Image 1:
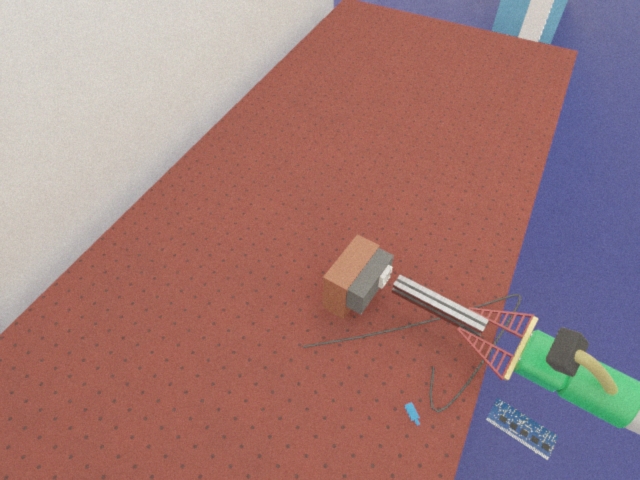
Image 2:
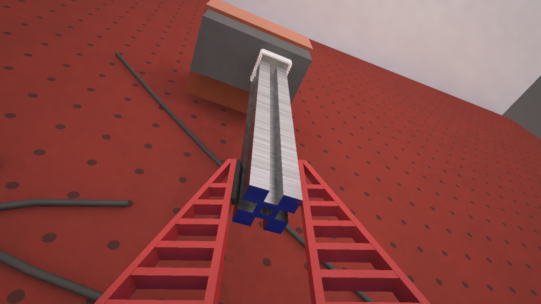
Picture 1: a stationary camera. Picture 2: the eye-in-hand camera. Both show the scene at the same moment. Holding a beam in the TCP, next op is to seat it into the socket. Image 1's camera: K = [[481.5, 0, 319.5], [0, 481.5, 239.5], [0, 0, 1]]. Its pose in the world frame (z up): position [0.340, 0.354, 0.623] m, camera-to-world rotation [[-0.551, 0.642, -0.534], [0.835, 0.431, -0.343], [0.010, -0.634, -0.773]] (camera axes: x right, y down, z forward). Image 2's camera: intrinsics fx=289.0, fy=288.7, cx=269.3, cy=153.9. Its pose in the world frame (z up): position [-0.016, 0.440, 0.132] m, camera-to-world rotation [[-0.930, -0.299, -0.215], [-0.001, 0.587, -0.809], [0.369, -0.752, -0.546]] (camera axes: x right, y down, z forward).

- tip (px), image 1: (395,283)
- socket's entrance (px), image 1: (387,277)
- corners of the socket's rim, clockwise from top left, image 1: (391,268), (389,277), (382,287), (384,278)
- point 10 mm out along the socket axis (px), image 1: (393,281)
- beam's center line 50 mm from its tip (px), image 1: (427,300)
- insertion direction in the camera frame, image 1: [-0.83, -0.43, 0.34]
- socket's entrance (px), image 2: (270,72)
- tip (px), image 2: (268,77)
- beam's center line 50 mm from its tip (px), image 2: (267,109)
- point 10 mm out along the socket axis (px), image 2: (270,77)
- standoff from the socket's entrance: 14.7 mm
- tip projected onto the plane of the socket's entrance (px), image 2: (268,70)
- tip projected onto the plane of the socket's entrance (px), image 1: (386,278)
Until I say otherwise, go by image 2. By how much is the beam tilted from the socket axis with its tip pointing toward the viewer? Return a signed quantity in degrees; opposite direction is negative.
0
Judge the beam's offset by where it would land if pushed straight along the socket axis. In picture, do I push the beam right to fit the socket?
Yes
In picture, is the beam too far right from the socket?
No
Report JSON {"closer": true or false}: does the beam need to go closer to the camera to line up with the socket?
{"closer": false}
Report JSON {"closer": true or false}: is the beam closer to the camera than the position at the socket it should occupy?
{"closer": true}
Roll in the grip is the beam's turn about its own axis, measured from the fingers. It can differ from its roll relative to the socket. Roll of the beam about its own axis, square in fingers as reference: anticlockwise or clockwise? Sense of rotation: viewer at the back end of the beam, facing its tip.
clockwise
